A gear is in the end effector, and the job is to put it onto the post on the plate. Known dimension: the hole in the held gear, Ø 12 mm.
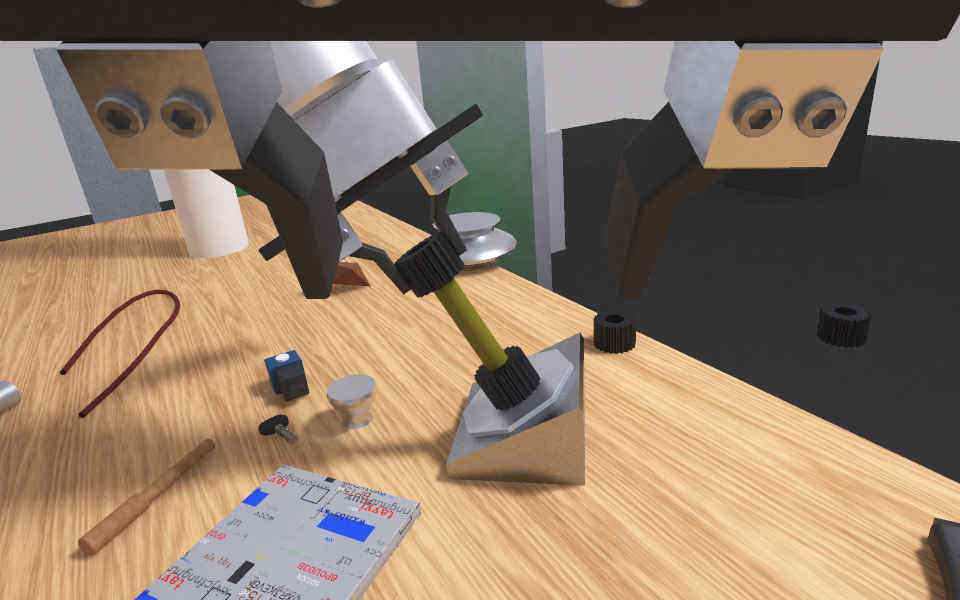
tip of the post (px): [442, 284]
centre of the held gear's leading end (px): [440, 280]
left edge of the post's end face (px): [432, 291]
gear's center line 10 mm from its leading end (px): [428, 262]
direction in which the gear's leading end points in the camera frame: [0.54, 0.80, 0.26]
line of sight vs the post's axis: 78 degrees
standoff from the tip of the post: 2 mm
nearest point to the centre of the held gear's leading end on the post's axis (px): [440, 280]
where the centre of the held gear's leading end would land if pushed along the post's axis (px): [443, 284]
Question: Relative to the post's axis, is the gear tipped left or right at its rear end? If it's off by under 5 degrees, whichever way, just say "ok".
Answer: ok
